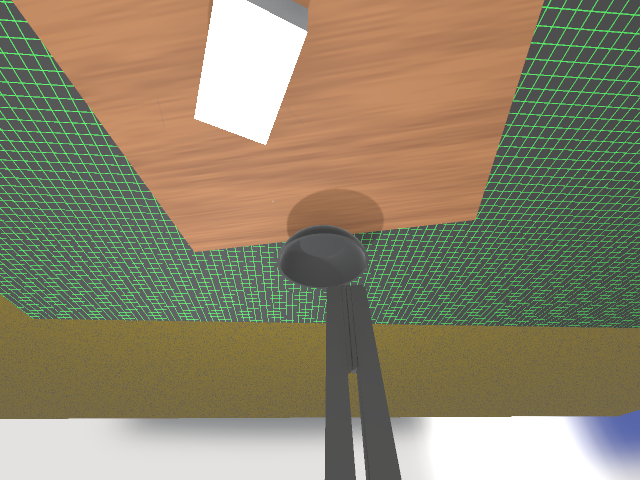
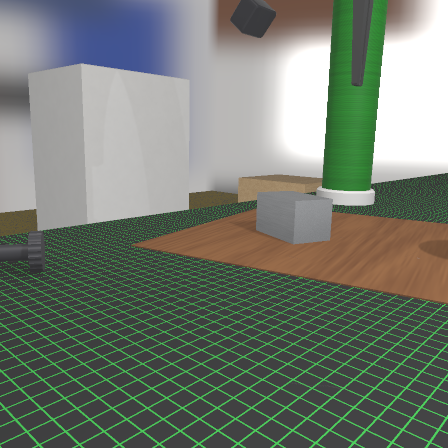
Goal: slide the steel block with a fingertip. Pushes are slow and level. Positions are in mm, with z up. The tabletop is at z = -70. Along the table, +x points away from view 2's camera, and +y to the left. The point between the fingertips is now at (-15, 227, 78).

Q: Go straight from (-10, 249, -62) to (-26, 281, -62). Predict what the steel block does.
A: It slides along with almost no turn.
